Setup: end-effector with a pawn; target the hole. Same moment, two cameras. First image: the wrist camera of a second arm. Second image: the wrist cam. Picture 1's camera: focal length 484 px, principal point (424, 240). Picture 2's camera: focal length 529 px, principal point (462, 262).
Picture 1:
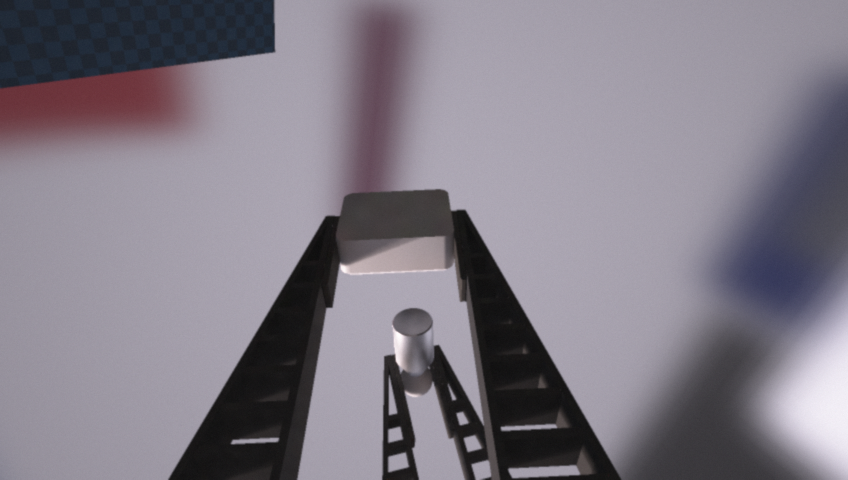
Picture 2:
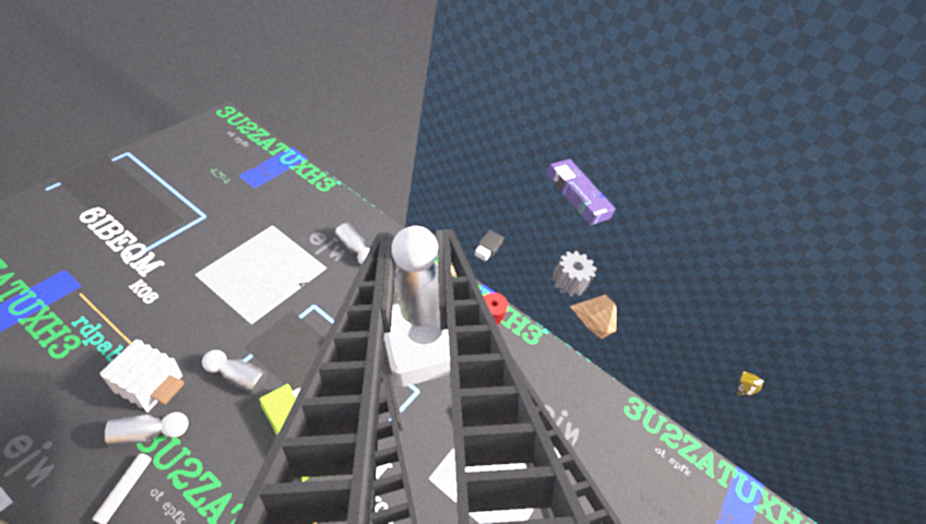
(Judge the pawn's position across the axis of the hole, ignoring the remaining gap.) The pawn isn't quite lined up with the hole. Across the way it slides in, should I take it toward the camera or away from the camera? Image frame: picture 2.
away

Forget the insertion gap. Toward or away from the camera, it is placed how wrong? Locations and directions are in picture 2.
Too much toward the camera

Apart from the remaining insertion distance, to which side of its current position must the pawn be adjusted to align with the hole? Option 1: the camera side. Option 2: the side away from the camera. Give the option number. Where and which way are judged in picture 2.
2
